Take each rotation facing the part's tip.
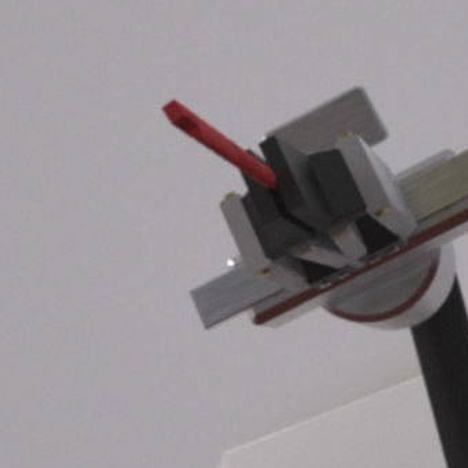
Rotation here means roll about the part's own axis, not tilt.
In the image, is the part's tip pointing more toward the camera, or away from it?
toward
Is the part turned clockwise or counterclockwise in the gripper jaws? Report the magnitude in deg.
counterclockwise, 9°
